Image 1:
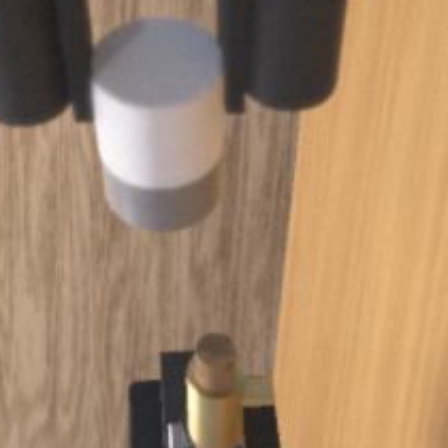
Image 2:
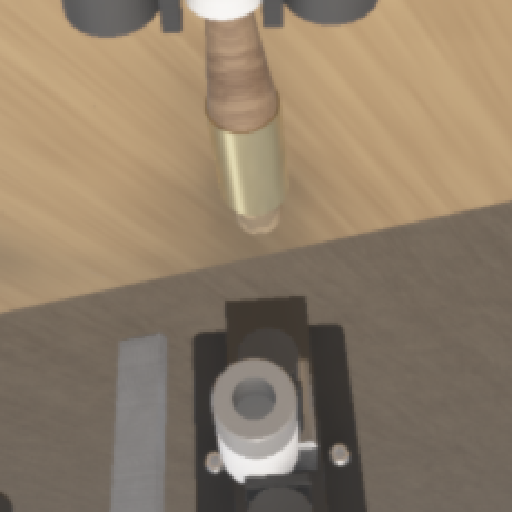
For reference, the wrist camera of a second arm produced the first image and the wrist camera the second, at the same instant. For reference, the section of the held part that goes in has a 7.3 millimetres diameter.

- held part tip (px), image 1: [215, 349]
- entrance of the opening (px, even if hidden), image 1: [163, 186]
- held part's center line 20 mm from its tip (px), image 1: [215, 405]
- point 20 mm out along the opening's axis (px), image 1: [168, 269]
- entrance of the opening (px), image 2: [253, 398]
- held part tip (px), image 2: [258, 214]
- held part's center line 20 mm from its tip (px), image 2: [247, 138]
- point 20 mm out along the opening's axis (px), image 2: [248, 350]
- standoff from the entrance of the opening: 51.0 mm
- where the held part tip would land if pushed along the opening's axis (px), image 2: [270, 359]
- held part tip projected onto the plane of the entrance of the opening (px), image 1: [215, 162]
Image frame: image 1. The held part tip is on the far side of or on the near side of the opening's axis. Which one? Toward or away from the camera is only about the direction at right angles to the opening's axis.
far side
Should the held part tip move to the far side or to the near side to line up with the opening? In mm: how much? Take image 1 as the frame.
4.1 mm to the near side
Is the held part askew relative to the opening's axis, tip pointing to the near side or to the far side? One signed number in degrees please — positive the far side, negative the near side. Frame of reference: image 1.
2
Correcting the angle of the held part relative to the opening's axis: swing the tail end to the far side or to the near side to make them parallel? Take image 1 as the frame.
far side
